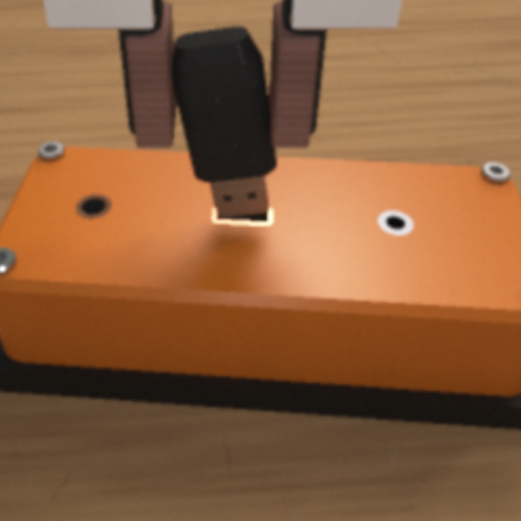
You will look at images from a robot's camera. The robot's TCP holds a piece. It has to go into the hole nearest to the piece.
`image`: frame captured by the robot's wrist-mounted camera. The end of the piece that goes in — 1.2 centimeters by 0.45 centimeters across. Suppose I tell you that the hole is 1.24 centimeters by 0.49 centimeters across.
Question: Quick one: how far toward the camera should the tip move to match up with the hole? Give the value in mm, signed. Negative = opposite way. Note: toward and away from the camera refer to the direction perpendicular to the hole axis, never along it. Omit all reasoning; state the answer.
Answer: -3.1

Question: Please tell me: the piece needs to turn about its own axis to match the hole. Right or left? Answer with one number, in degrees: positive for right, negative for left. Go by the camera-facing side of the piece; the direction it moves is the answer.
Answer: -4.5
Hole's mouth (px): [242, 214]
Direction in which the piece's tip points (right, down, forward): [0.15, 0.79, 0.59]
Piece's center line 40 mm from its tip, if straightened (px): [247, 54]
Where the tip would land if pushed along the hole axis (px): [242, 223]
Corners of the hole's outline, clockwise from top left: [217, 205], [269, 208], [268, 223], [215, 220]

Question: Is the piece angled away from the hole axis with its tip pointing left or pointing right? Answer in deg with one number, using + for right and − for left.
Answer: 8.8

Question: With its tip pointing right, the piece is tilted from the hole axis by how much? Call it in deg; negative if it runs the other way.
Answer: 8.8

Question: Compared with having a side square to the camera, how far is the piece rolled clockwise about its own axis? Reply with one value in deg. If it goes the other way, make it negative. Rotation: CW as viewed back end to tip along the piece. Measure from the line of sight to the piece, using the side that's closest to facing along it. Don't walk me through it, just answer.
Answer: 5.8
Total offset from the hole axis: 3.1 mm
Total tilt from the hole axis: 8.8°
